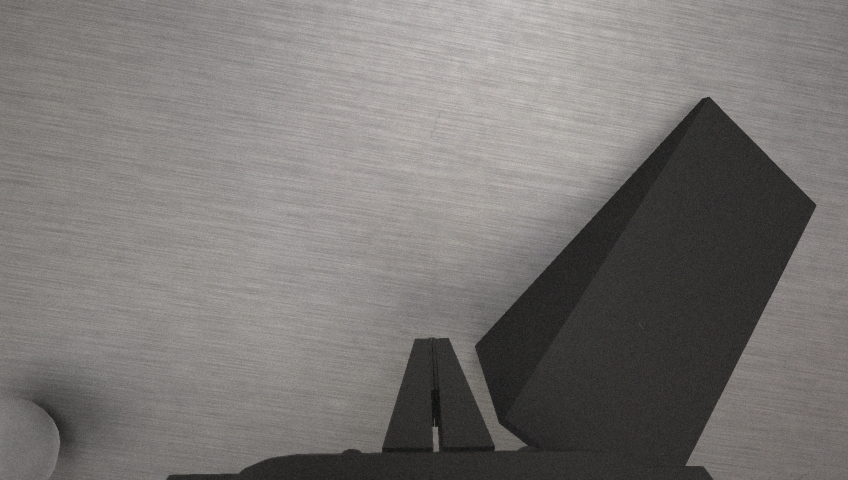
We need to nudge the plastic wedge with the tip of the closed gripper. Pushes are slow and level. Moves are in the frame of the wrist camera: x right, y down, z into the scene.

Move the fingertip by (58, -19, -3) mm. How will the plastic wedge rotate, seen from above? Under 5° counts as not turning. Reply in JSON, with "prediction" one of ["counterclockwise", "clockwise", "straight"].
{"prediction": "straight"}

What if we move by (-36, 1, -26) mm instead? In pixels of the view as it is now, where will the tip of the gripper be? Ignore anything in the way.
(294, 389)
